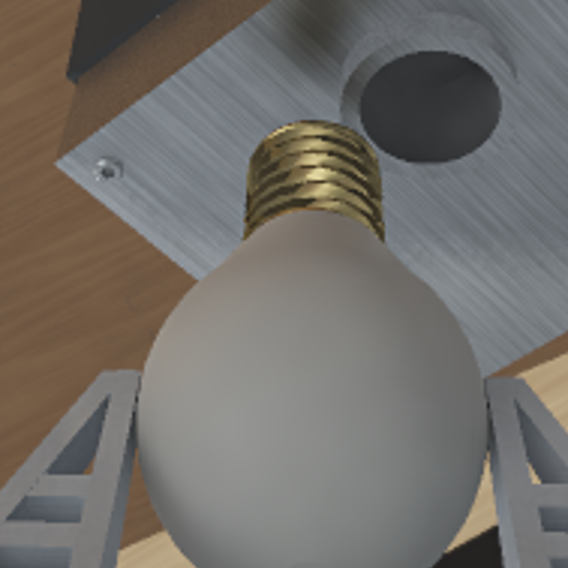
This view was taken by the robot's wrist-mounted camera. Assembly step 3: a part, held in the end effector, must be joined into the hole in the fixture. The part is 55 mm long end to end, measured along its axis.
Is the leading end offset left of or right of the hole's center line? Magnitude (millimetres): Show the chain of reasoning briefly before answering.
Leading end at (314, 169), hole at (430, 108)
Gap along the axis ≈ 9.9 mm
Pushed straight in, it lands at (315, 120)
Its miss has a component of 115.6 px left
Scale that way ≈ 7.62 px/mm
Offset = 115.6 / 7.62 = 15.2 mm
Answer: left, 15.2 mm

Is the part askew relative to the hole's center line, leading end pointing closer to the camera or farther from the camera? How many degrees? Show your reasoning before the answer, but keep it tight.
Leading end at (314, 169)
50 mm back along its center line: (310, 528)
If it were straight, that would be at (310, 528)
The difference has a component of 0.0 px closer to the camera
At about 7.1 px/mm, that's 0.0 / 7.1 = 0.0 mm
Its rear end leans asin(0.0 / 50) = 0° that way
Answer: 0°

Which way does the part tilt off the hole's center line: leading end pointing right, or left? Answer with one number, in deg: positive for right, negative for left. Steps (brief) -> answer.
Leading end at (314, 169)
50 mm back along its center line: (310, 528)
If it were straight, that would be at (310, 528)
The difference has a component of 0.0 px right
At about 11.0 px/mm, that's 0.0 / 11.0 = 0.0 mm
Its rear end leans asin(0.0 / 50) = 0° that way
Answer: 0
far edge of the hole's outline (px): (431, 164)
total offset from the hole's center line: 15.2 mm
